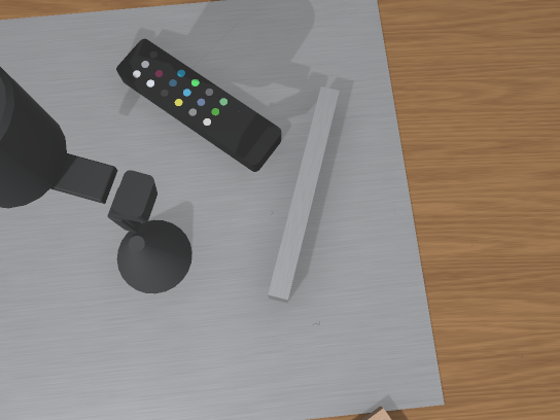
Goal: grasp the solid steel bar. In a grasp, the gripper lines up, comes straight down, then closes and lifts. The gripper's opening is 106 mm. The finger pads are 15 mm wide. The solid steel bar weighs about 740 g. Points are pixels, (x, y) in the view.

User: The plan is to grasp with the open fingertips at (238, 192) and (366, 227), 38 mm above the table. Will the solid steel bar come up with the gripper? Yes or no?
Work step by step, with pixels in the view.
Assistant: Way in: clear.
Between the pads: nothing. They close 6 mm short of it.
Answer: No
